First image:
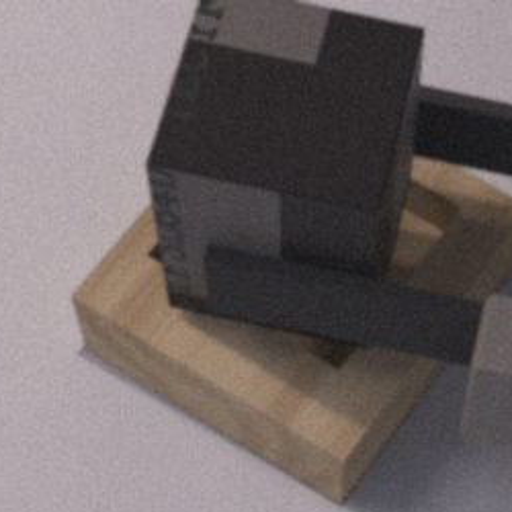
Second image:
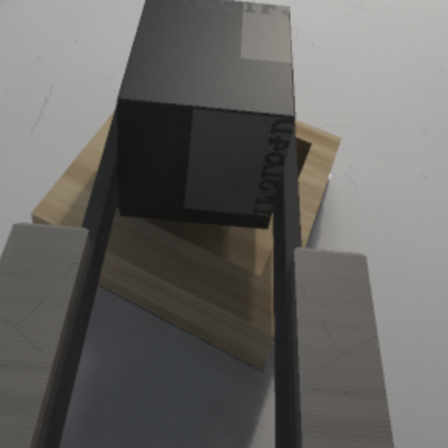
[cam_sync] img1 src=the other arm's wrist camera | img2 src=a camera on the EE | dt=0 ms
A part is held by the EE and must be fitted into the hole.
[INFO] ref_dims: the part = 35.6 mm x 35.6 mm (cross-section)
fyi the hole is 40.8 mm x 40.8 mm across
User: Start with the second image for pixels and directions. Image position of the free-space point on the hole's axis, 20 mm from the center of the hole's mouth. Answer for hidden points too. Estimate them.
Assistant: [223, 121]
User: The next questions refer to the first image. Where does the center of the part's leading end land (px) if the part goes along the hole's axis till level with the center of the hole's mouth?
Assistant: [292, 249]
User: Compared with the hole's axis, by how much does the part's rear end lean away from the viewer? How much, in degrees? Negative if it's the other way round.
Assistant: 0
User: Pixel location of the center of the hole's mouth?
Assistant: [306, 230]
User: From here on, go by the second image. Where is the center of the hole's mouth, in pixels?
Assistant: [216, 170]
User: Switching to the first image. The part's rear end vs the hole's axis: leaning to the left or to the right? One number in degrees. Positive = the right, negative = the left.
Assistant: 0
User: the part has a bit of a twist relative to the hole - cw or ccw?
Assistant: ccw
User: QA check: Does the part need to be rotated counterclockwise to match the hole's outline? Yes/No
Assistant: No
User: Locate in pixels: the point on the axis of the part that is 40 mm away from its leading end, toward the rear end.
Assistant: [288, 97]
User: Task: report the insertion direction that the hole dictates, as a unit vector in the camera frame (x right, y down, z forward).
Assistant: [-0.07, 0.35, 0.94]
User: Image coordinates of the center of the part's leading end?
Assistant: [292, 244]
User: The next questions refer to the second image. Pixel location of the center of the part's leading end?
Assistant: [201, 160]
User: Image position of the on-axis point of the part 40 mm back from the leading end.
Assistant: [213, 50]
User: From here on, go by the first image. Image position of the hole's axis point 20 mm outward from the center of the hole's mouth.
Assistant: [306, 162]
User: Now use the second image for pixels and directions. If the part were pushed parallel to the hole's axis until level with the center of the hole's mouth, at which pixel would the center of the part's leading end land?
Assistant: [200, 164]
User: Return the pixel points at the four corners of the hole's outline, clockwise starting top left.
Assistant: [184, 91], [312, 143], [260, 276], [106, 202]
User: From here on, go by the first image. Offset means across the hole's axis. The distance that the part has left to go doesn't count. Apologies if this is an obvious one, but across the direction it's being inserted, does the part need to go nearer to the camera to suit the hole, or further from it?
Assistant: further
